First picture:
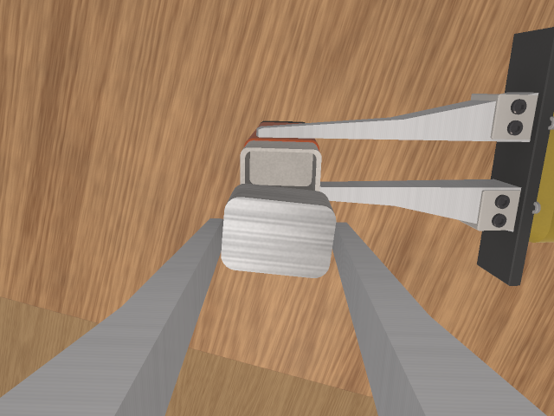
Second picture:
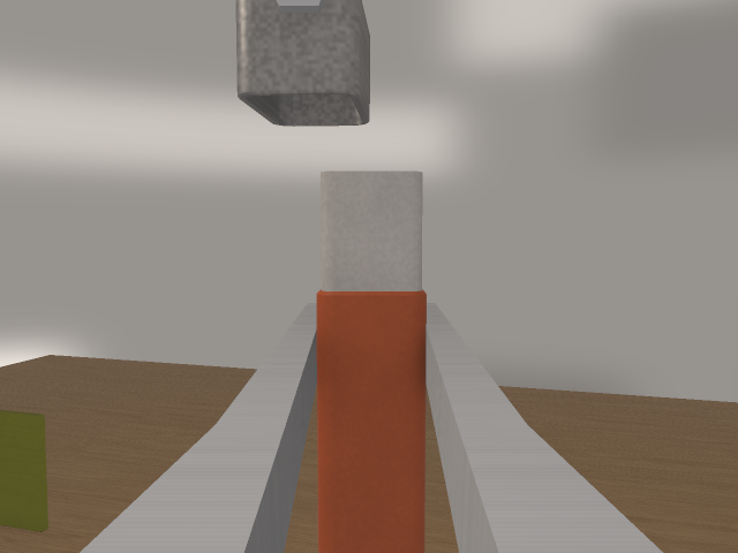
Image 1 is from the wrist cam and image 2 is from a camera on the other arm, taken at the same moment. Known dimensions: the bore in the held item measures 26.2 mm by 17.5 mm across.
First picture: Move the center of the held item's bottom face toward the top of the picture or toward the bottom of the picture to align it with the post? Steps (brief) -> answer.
Leading end at (278, 219), post at (280, 175)
Gap along the axis ≈ 12.2 mm
Pushed straight on, it lands at (279, 209)
Its miss has a component of 33.8 px toward the bottom of the picture
Scale that way ≈ 3.01 px/mm
Offset = 33.8 / 3.01 = 11.2 mm
So: up

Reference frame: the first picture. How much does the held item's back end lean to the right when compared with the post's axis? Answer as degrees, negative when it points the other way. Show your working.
Leading end at (278, 219)
10 mm back along its center line: (278, 230)
If it were straight, that would be at (277, 230)
The difference has a component of 0.4 px to the right
At about 3.6 px/mm, that's 0.4 / 3.6 = 0.1 mm
Its back end leans asin(0.1 / 10) = 1° that way, so its leading end points to the left
So: 1

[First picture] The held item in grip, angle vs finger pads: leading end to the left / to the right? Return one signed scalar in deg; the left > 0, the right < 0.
0

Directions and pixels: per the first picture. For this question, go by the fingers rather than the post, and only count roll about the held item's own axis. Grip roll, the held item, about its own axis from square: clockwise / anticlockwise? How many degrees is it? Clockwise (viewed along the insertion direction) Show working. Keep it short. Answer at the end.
Across its leading end, its midline runs from (230, 214) to (326, 224)
Square in the fingers, that would run from (230, 218) to (326, 221)
So it's rolled about 4° clockwise
So: clockwise, 4 degrees

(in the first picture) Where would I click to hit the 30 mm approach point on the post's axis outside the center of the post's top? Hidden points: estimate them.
(278, 197)

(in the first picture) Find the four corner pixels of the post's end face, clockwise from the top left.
(240, 147), (322, 149), (319, 202), (240, 199)

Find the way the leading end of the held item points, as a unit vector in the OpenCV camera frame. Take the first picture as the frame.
[0.01, -0.26, 0.97]

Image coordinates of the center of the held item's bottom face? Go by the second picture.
(310, 111)

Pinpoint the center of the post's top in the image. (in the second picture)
(371, 179)

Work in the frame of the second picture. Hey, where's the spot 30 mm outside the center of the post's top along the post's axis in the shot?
(371, 12)

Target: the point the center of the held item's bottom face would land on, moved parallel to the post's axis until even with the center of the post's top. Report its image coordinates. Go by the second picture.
(310, 179)
